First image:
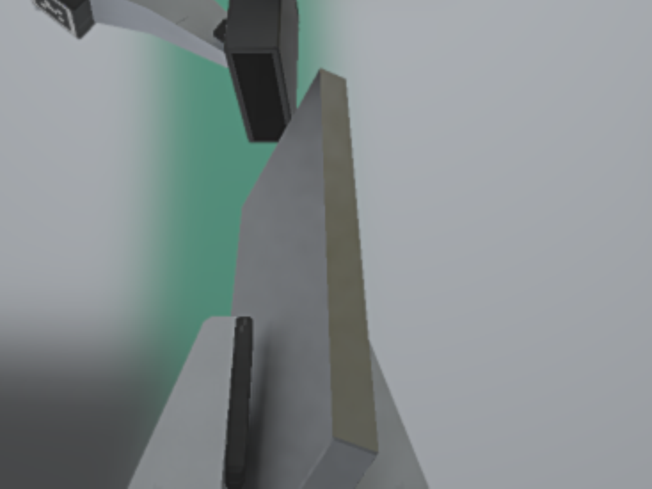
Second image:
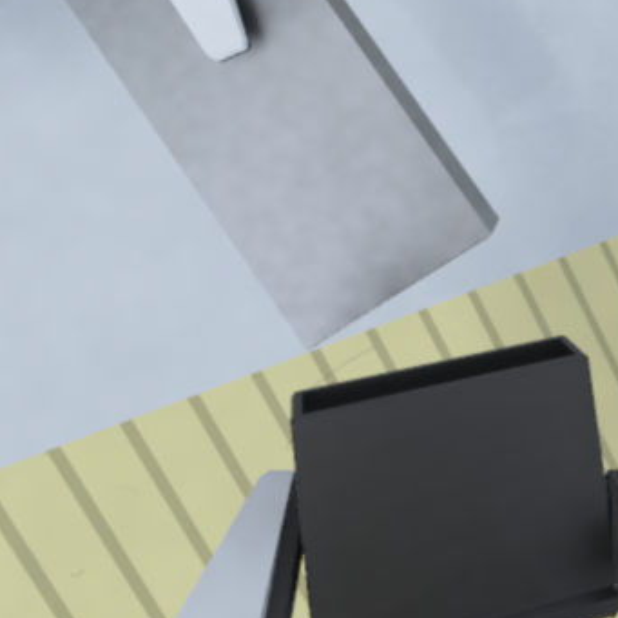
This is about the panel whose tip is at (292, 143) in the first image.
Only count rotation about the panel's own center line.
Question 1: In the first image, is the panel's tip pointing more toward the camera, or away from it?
Away

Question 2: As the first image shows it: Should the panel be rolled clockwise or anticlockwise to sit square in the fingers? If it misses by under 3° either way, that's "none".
Anticlockwise
